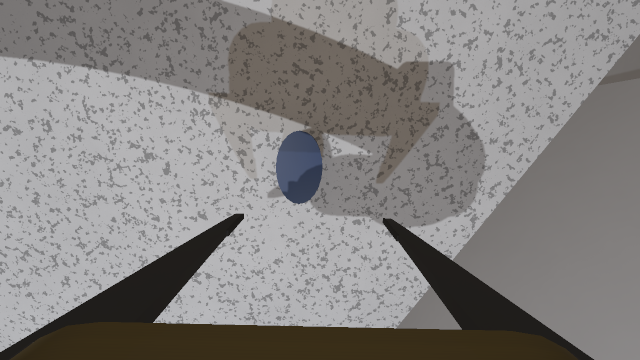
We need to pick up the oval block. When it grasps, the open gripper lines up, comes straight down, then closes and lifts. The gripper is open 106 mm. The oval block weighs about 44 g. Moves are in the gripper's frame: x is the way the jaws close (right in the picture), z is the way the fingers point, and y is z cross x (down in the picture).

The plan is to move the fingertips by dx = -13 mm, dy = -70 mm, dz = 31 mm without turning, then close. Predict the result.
The fingers miss it, and close on air.

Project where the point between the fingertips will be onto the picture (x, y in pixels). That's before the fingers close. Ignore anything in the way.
(301, 125)

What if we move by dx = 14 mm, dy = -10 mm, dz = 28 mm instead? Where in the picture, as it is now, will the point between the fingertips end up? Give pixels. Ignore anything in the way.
(330, 196)

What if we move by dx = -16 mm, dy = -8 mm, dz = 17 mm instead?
(295, 201)

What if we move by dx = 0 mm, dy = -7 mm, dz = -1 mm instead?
(314, 209)

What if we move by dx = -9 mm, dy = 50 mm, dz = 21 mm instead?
(302, 261)
